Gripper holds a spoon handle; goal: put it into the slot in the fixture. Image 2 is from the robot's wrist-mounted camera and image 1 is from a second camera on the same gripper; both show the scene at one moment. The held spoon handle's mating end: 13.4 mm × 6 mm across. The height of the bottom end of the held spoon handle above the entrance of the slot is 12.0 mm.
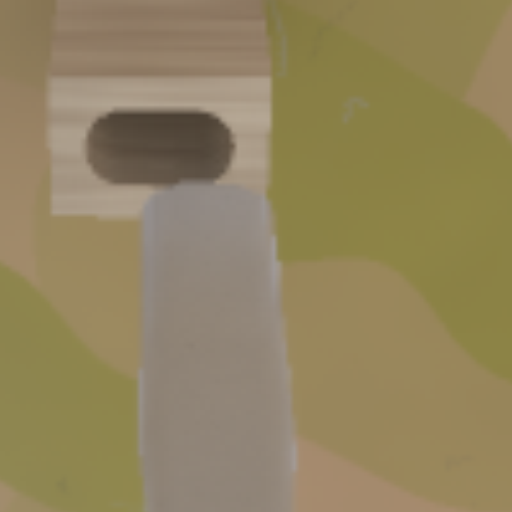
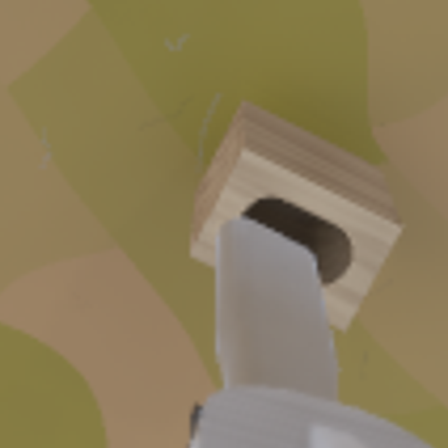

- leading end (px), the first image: x=206, y=198
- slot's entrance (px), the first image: x=159, y=148
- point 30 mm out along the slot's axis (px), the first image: x=160, y=277
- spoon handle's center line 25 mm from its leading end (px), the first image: x=211, y=319
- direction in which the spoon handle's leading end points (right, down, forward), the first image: [0.00, -0.59, 0.81]
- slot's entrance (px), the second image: x=295, y=241
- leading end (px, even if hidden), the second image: x=265, y=246
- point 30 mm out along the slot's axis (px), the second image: x=303, y=305
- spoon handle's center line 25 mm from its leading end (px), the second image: x=271, y=299
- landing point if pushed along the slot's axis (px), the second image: x=264, y=224
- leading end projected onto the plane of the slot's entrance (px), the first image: x=204, y=150
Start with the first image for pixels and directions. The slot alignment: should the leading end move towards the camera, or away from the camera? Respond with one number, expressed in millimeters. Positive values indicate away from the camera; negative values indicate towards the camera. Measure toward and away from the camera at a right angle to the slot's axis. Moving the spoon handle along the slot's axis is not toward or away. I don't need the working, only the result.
0
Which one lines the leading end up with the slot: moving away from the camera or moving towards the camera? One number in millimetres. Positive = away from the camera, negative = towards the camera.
0
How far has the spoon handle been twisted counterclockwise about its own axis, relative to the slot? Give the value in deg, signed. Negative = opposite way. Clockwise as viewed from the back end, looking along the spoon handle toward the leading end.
-0.6
